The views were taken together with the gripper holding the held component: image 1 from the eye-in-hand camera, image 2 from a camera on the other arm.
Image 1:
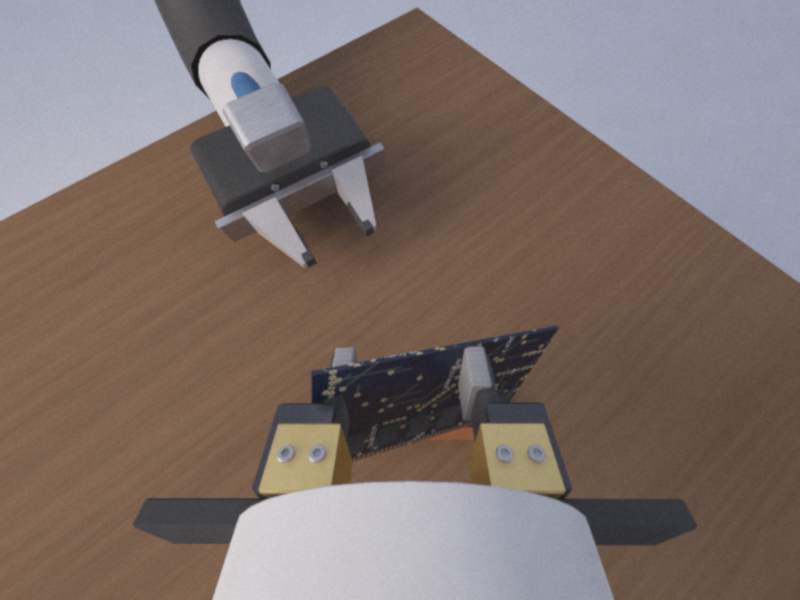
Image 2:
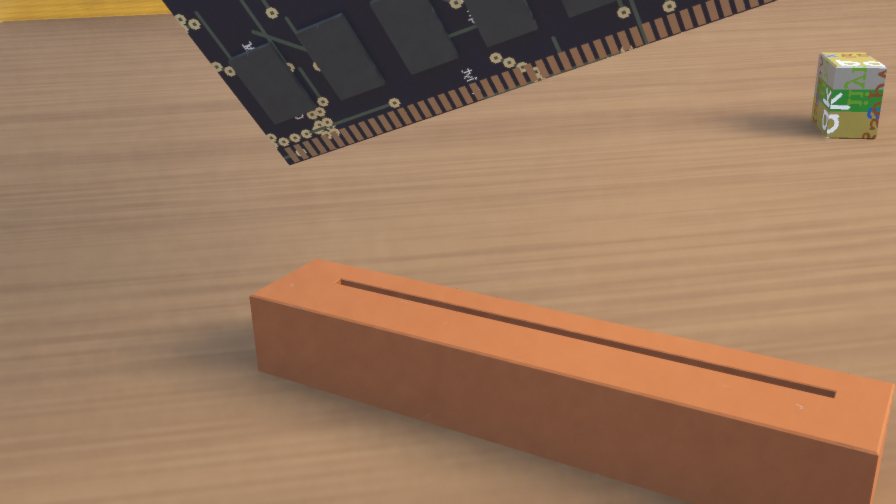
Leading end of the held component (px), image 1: [416, 440]
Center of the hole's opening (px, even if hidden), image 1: [398, 425]
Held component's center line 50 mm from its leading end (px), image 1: [445, 371]
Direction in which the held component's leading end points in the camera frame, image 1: [-0.18, 0.77, 0.61]
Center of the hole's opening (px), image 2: [550, 329]
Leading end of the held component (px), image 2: [517, 86]
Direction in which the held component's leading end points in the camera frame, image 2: [0.44, 0.65, 0.62]
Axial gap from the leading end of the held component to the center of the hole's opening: 41.3 mm
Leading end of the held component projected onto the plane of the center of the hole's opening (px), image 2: [517, 305]
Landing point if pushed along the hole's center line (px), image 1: [414, 436]
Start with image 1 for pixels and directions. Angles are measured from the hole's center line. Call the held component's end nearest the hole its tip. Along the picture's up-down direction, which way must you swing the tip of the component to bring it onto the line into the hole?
Upward
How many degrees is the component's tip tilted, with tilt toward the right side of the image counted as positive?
-11°
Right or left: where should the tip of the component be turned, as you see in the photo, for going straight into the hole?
right
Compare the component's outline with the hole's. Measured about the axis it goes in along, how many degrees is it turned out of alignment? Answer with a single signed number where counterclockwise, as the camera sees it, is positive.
+19 degrees
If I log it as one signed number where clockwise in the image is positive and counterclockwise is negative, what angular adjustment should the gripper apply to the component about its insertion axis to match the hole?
19°
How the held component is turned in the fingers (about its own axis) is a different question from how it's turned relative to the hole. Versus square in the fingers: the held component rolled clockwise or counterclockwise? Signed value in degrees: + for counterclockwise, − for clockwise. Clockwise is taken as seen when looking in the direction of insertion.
22
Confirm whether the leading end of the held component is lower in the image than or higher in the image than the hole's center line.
Lower
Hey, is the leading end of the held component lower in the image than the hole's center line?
Yes
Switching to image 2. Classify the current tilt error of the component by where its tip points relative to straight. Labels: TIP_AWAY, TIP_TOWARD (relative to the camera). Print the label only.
TIP_AWAY
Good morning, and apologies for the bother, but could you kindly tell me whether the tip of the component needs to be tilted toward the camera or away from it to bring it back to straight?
Toward
